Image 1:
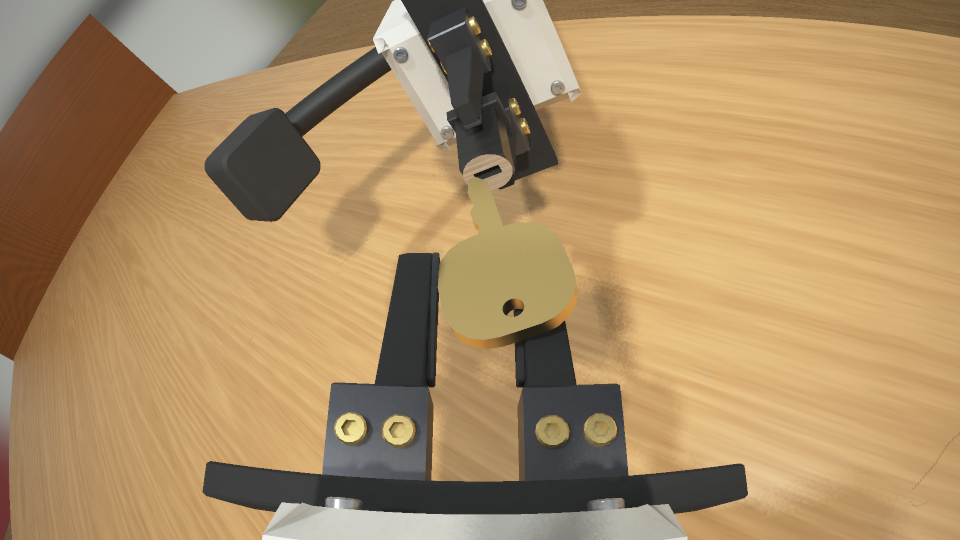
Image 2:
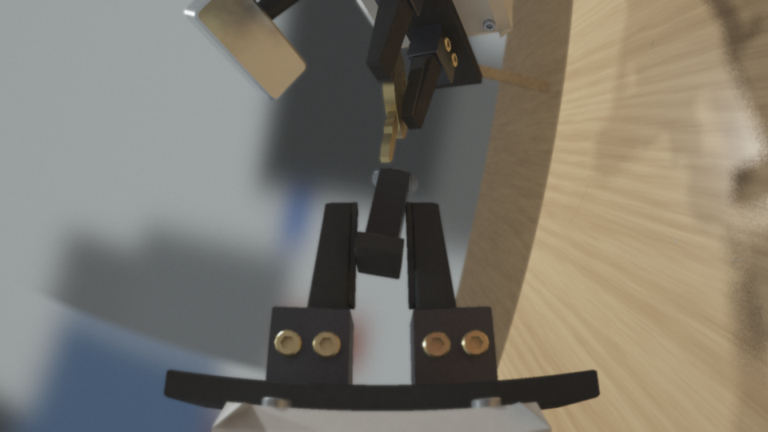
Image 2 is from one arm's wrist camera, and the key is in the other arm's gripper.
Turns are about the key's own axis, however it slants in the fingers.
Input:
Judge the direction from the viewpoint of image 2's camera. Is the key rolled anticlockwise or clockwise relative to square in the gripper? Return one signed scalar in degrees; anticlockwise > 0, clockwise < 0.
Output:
-15
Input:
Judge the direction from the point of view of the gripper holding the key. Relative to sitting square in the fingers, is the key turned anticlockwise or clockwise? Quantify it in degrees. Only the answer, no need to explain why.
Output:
15 degrees anticlockwise
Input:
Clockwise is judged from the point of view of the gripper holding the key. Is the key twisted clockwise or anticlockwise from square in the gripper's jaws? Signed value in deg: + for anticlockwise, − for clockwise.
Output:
+15
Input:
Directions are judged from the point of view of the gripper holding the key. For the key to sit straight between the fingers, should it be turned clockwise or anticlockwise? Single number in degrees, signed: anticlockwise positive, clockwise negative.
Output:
-15
